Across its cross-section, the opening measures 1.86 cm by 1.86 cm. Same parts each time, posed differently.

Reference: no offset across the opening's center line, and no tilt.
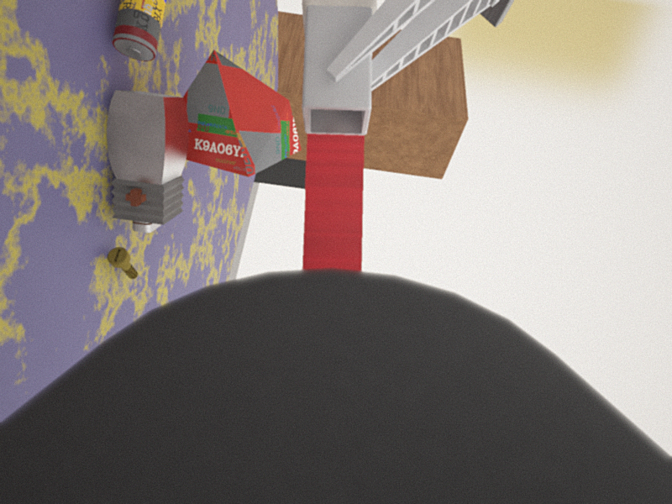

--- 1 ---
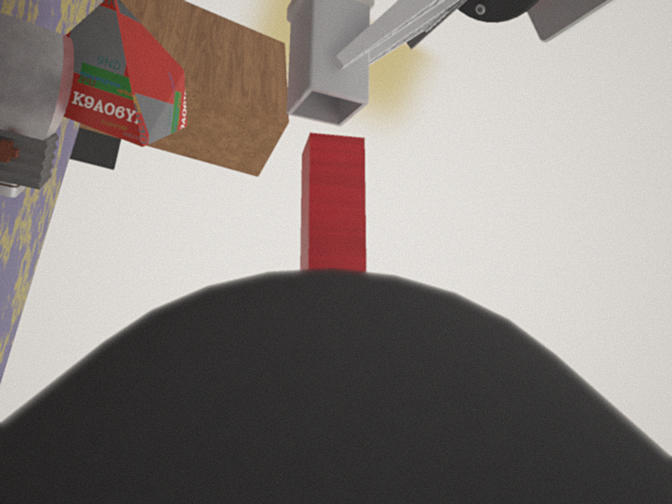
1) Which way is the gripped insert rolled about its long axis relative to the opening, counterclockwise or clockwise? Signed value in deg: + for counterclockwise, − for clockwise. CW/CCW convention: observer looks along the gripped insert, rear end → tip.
13
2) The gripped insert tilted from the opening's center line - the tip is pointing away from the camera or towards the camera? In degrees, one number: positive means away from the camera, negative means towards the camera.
2
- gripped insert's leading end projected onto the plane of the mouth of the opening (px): (332, 110)
